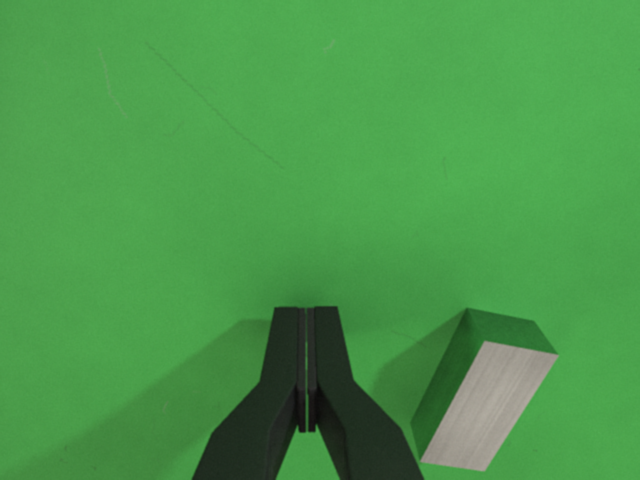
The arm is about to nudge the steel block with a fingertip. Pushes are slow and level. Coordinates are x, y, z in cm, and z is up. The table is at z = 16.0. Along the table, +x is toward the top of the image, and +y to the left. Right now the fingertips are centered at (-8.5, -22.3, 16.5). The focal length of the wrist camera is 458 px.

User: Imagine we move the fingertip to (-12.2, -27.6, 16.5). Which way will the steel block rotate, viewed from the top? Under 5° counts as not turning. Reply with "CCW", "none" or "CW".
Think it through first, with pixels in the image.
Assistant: The push goes from (306, 328) to (479, 418).
In the image, it goes mostly right.
The center of mass is at (475, 392). Projected to the push's height, it's at (473, 387).
The push's line passes below the center of mass.
Pushing right, below the center of mass, turns it counterclockwise.
Answer: CCW
